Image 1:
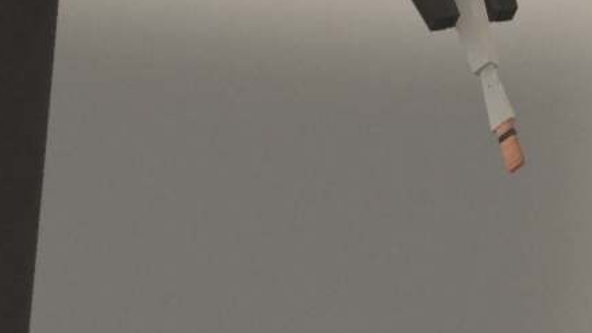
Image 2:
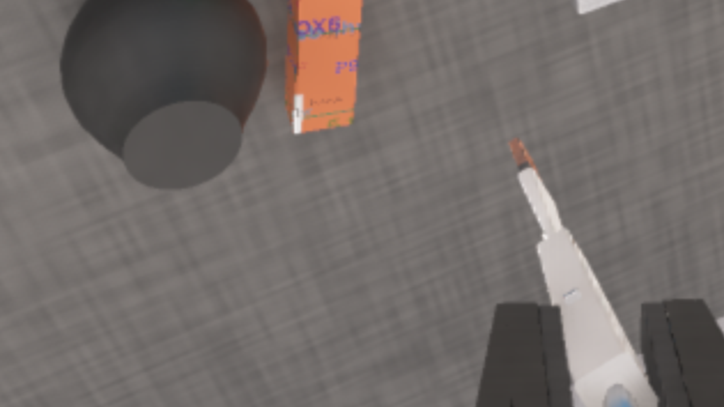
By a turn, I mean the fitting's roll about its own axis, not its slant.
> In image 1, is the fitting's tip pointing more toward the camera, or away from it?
Toward

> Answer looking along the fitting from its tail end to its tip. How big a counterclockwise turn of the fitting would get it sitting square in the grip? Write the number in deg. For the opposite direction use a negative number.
-29.9

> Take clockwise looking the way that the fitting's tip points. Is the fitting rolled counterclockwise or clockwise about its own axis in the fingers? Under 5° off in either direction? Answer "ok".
Counterclockwise

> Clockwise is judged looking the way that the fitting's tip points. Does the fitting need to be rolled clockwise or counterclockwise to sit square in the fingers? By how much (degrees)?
Clockwise, 29.9°
